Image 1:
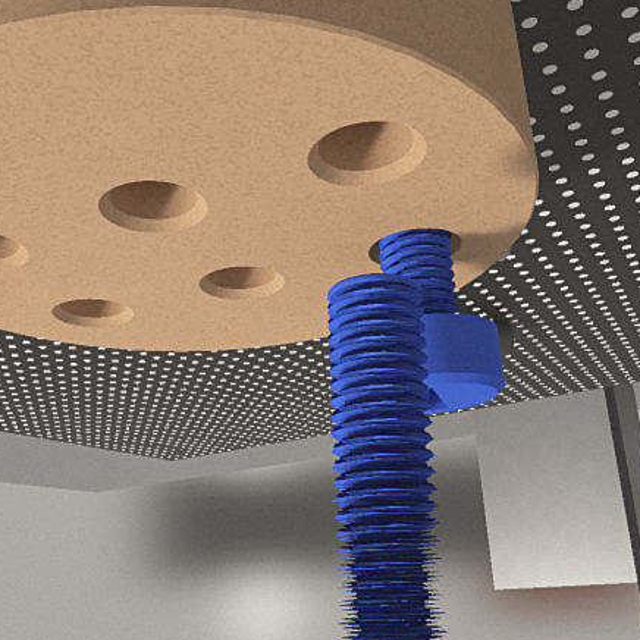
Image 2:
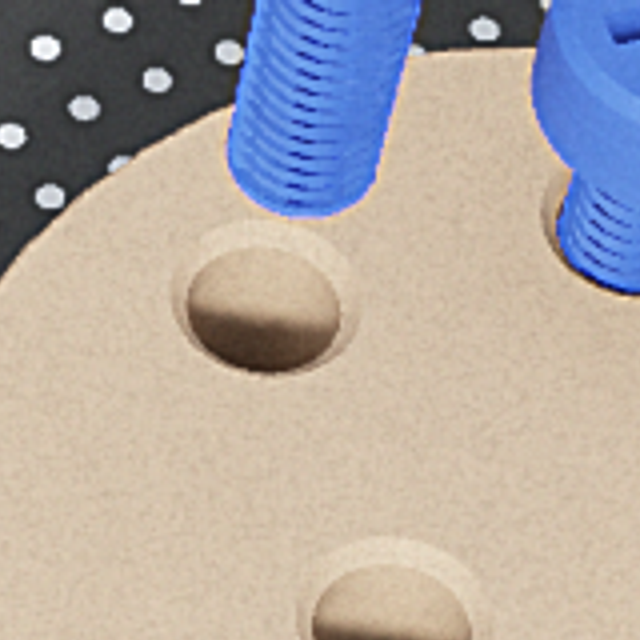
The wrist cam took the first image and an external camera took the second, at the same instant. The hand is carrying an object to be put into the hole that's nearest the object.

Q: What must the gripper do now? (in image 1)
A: Tilt the object's rear end 2° right, pivoting on its leading end. Shift the object 1 mm right. Then slide it straight in.
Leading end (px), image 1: (374, 290)
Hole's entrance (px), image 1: (366, 156)
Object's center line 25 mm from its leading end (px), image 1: (382, 441)
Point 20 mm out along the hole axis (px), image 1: (376, 263)
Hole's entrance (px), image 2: (266, 298)
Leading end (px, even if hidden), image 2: (300, 158)
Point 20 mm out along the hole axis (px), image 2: (293, 180)
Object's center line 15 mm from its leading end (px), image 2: (322, 68)
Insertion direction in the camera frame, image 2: [-0.02, 0.45, 0.89]
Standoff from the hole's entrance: 25 mm
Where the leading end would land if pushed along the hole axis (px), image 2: (266, 304)
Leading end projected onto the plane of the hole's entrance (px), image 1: (361, 156)
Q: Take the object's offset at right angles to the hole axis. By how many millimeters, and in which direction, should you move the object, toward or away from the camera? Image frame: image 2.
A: 1 mm away from the camera
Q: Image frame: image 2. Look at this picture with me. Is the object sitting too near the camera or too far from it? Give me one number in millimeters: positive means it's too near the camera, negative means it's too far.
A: +1 mm
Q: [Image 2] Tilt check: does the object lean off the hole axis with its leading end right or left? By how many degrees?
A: 0°
